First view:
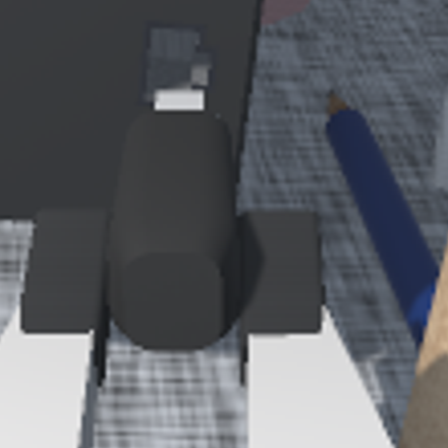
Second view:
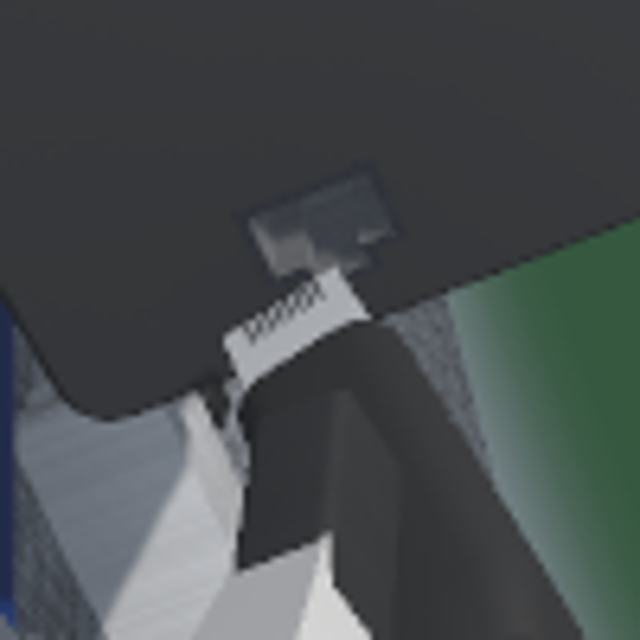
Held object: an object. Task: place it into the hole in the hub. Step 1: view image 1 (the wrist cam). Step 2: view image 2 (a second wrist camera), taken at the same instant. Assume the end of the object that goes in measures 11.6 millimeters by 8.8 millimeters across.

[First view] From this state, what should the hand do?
Tilt the object's tail end 11 degrees away from the viewer, pivoting on its tip. Twist it 7 degrees clockwise, as seen from its tail end. Move the object 2.1 mm to the left and 4.0 mm toward the viewer. Then guide it straight in.
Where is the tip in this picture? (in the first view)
(181,130)
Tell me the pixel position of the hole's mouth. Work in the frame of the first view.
(171,65)
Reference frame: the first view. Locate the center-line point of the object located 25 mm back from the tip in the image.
(178,191)
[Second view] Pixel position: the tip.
(297,328)
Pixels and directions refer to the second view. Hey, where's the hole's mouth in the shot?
(320,225)
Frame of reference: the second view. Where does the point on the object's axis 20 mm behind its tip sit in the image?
(352,438)
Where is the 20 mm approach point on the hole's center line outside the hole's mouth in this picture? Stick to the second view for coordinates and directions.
(334,338)
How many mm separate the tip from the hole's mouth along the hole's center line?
12.3 mm
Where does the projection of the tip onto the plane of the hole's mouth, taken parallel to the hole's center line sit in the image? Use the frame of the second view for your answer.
(290,260)
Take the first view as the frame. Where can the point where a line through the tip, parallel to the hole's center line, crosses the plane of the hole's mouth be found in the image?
(183,91)
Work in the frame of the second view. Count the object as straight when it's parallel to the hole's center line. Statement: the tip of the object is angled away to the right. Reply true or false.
false
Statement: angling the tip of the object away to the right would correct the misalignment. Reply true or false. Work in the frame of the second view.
true
